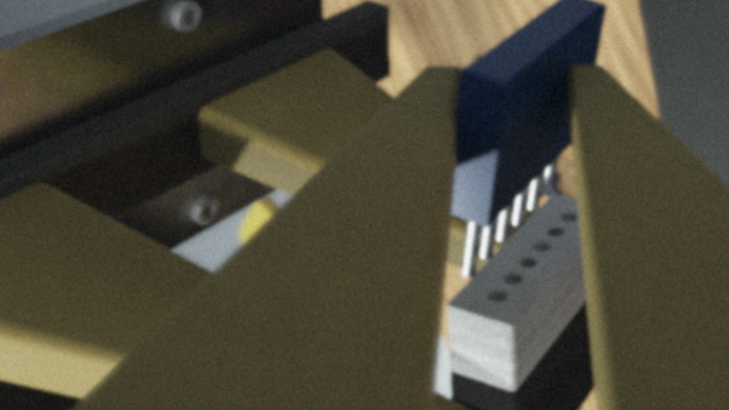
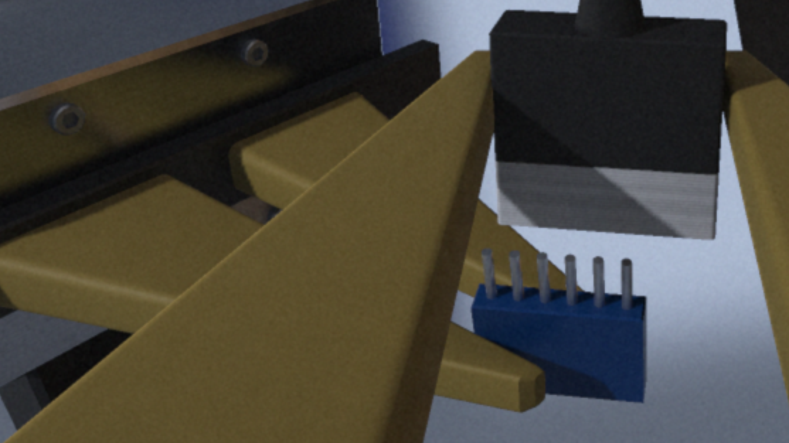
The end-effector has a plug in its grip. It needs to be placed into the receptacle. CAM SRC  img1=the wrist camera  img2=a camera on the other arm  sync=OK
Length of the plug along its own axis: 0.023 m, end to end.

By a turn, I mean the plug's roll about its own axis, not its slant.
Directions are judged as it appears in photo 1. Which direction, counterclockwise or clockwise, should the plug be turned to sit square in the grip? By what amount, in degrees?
counterclockwise, 27 degrees

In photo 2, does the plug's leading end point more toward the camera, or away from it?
toward

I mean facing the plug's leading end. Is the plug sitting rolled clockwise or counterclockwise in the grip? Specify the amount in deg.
counterclockwise, 27 degrees
